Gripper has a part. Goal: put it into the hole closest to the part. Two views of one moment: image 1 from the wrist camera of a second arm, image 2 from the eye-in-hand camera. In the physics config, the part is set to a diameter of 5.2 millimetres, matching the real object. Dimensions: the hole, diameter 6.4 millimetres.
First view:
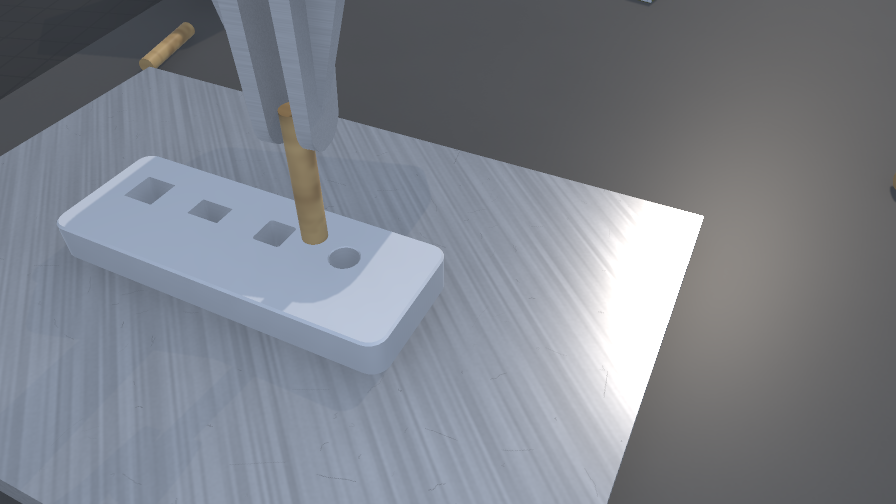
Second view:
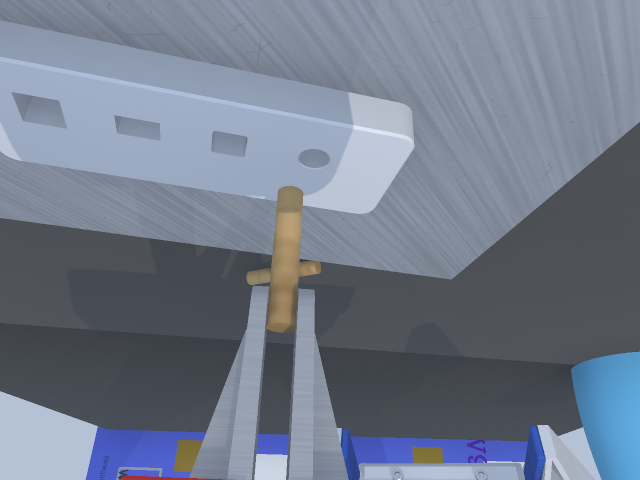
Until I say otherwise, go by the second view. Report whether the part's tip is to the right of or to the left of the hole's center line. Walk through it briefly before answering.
Tip at (290, 193), hole at (314, 159)
Gap along the axis ≈ 6.8 mm
Pushed straight in, it lands at (292, 165)
Its miss has a component of 21.2 px to the left
Scale that way ≈ 4.85 px/mm
Offset = 21.2 / 4.85 = 4.4 mm
Final answer: left

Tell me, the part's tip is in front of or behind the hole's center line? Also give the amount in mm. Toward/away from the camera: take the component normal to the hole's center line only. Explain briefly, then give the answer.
The second view: tip at (290, 193), hole at (314, 159)
The first view: tip at (315, 236), hole at (344, 257)
Let g be the gap along the axis, d the offset away from the second view's camera, and s the offset to the right in the second view
s ≈ -4.4 mm
In the second view it looks 6.9 mm out along the axis: 0.8 g + 0.61 d + 0.02 s = 6.9
In the first view it looks 4.9 mm out along the axis: 0.74 g - 0.6 d - 0.31 s = 4.9
Solving: g = 6.8 mm, d = 2.5 mm
Final answer: behind, 2.5 mm
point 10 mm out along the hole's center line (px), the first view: (339, 219)
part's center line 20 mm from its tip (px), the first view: (300, 150)
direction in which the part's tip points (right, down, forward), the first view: [0.00, 0.74, 0.67]
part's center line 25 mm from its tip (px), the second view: (282, 310)
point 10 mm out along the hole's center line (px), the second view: (312, 200)
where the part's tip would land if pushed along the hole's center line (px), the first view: (319, 261)
